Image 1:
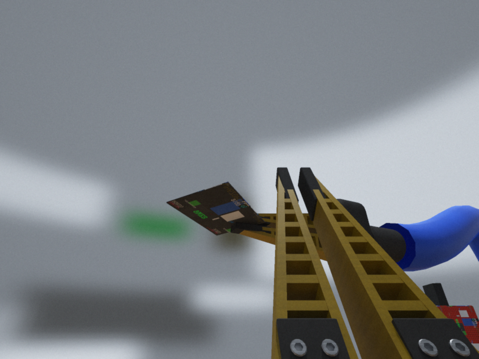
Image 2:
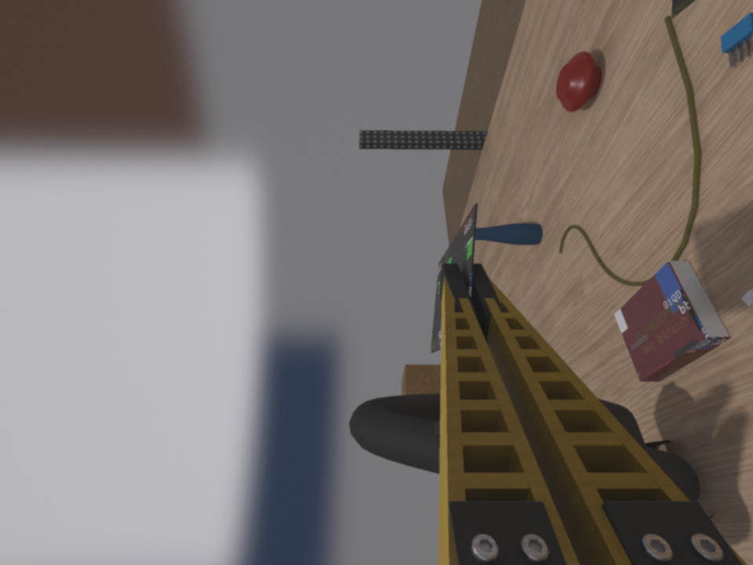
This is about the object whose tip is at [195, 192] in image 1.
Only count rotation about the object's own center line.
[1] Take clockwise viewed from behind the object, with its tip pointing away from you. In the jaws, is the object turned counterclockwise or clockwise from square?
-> Clockwise

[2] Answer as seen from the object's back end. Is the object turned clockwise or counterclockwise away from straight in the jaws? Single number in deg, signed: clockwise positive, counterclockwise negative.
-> +7

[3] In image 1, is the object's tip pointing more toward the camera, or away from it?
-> Toward

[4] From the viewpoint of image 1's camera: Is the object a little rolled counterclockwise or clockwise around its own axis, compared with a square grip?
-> Counterclockwise
